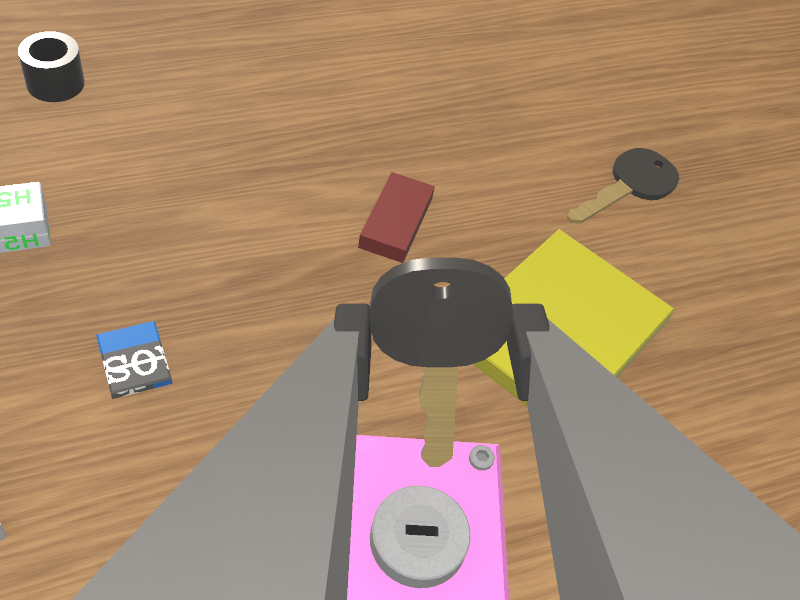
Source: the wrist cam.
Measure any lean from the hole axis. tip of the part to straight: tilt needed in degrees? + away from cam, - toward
+5°

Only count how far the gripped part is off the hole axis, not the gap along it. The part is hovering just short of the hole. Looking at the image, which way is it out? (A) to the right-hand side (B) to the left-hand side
B

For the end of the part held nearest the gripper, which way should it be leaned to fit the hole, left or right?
right

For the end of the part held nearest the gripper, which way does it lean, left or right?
left

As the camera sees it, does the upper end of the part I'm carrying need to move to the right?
Yes
